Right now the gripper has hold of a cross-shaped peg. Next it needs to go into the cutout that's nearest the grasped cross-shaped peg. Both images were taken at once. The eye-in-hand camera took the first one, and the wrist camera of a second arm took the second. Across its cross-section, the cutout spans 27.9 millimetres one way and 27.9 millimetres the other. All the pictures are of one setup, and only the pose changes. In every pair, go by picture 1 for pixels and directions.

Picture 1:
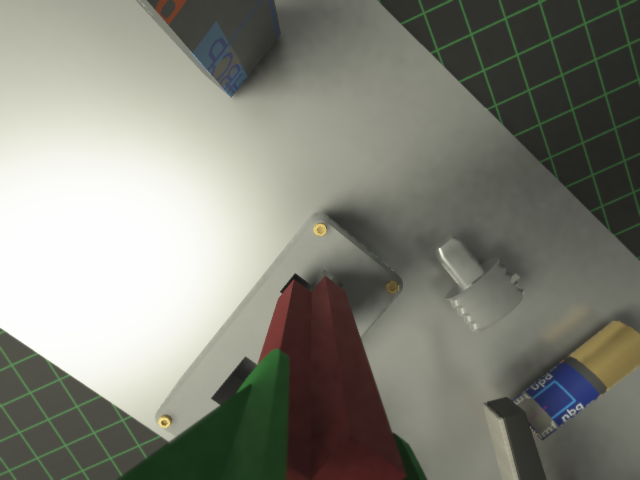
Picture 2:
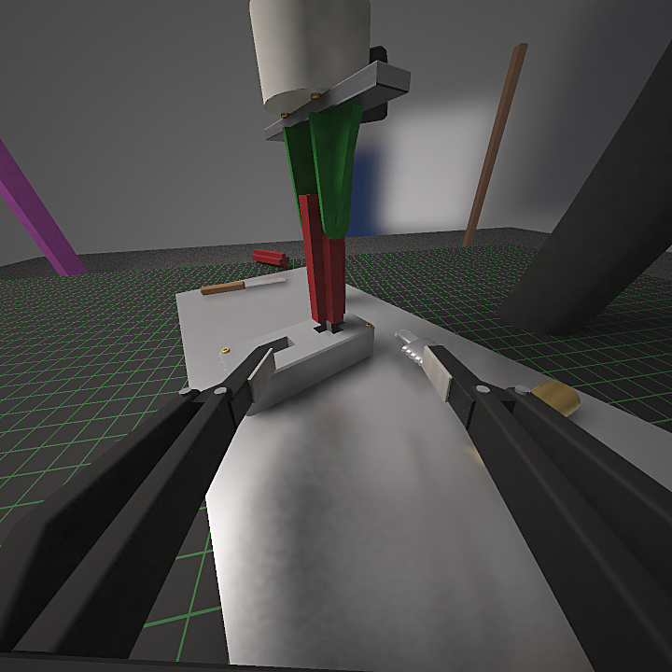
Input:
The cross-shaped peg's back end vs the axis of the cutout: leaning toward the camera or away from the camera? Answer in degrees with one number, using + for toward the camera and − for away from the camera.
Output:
0
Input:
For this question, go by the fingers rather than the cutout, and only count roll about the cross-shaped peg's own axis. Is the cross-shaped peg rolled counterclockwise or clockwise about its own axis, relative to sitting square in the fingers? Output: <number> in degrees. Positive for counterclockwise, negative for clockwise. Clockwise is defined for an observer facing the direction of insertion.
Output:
0
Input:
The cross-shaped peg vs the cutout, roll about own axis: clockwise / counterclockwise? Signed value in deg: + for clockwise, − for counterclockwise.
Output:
0
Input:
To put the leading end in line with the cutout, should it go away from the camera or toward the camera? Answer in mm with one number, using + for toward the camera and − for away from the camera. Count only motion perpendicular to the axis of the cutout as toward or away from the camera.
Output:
0.0
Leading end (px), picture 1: [313, 309]
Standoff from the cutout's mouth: 9.3 mm

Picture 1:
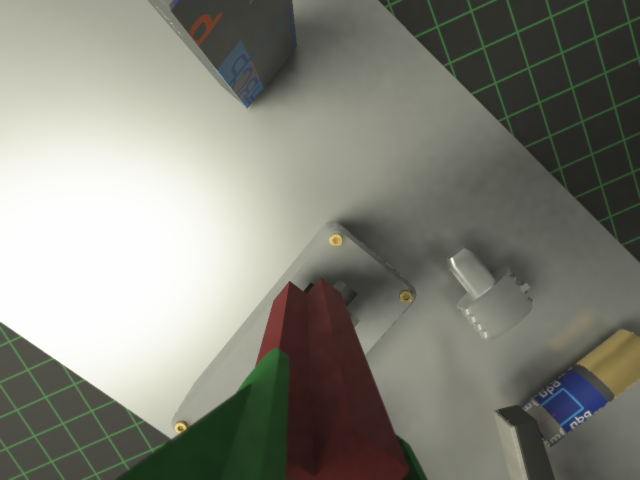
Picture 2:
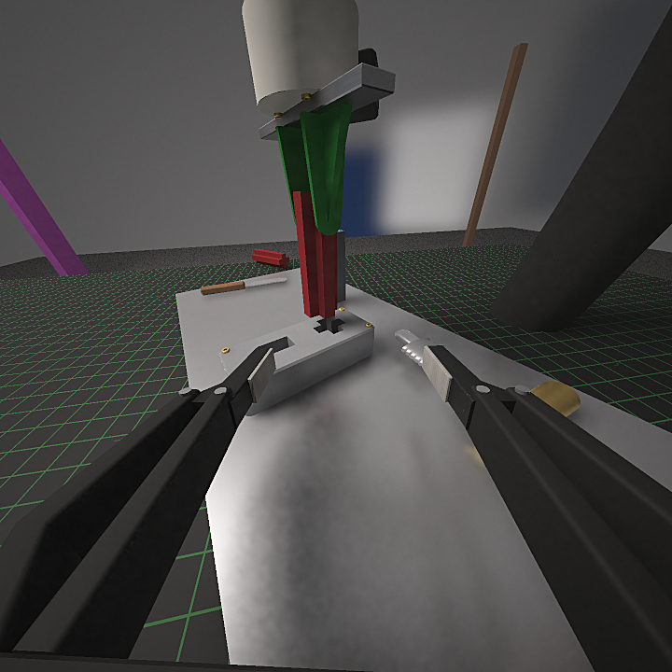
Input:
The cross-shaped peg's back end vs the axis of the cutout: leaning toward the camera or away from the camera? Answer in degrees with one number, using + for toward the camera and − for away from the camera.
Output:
1
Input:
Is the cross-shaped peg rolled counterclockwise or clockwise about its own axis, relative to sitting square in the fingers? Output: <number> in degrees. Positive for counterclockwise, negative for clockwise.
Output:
0
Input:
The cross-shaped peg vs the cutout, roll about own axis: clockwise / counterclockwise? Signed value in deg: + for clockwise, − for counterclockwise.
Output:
0
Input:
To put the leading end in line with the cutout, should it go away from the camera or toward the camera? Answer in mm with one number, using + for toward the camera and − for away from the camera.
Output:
-4.4
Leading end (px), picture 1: [308, 311]
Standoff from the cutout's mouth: 11.0 mm

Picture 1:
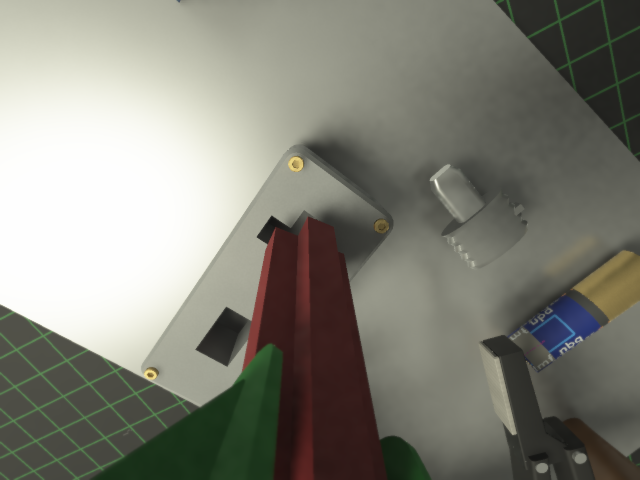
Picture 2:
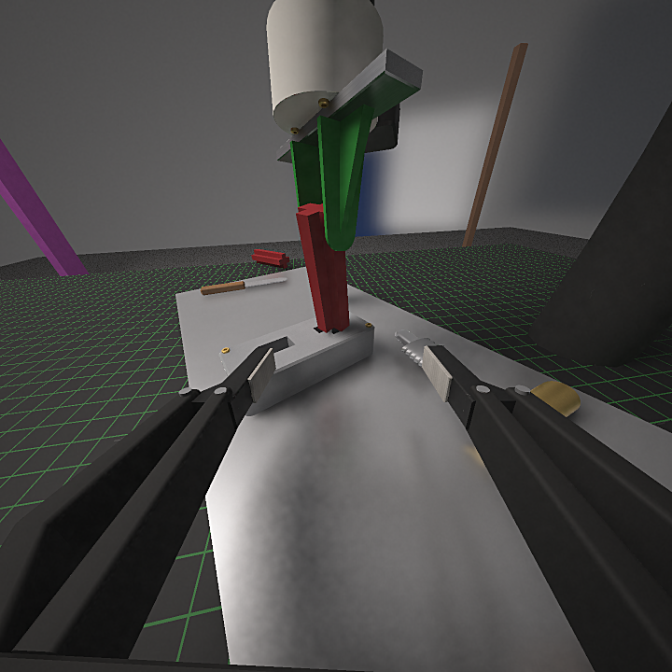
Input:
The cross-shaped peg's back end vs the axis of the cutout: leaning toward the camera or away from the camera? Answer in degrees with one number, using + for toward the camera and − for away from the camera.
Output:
-11
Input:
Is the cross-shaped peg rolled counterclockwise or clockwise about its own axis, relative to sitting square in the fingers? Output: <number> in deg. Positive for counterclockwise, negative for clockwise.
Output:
12
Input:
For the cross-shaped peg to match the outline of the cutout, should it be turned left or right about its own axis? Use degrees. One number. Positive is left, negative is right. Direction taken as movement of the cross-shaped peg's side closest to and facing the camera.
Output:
-11
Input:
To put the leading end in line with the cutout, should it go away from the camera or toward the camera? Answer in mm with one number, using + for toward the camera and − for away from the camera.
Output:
0.2
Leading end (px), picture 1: [305, 251]
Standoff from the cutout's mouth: 4.4 mm

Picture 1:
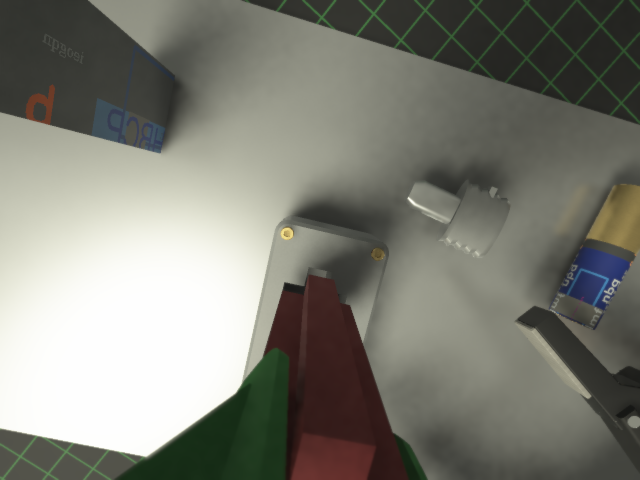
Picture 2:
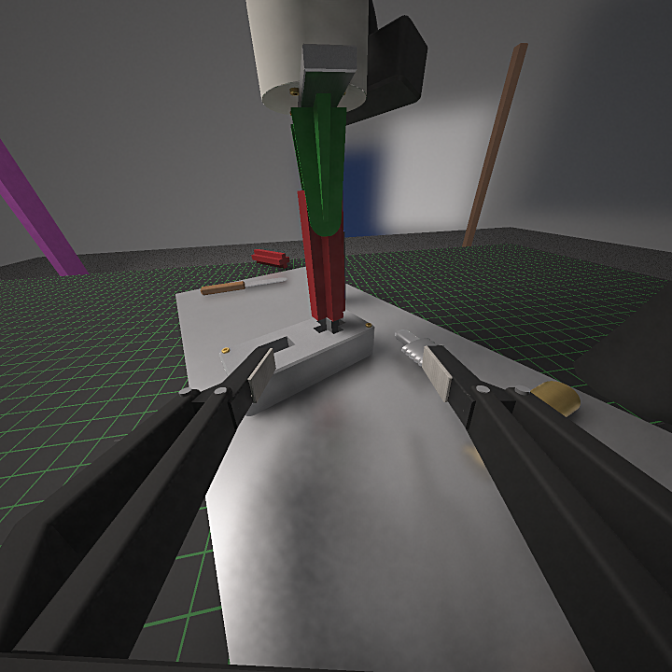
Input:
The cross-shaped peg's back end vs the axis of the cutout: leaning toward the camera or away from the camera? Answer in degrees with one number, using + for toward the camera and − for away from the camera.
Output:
0
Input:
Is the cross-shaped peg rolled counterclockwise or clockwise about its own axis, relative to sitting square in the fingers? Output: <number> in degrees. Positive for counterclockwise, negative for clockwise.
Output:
26
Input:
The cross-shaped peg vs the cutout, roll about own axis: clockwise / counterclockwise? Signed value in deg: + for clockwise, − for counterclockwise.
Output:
0
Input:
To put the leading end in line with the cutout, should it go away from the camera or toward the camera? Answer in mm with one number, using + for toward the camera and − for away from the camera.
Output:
0.1
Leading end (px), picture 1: [313, 309]
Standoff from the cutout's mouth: 11.7 mm
